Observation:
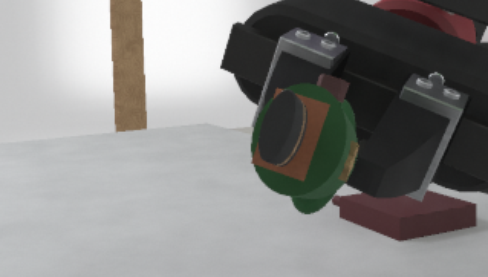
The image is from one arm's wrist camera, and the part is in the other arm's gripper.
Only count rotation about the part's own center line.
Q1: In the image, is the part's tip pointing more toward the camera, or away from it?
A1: Toward
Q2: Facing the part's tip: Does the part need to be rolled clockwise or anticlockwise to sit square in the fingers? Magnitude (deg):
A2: 5° clockwise
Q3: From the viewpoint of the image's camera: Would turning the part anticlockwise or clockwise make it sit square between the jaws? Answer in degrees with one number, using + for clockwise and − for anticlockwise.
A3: 5
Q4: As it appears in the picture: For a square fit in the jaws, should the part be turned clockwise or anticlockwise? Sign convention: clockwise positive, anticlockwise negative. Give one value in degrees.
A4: 5
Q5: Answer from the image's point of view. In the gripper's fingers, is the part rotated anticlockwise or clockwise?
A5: Anticlockwise
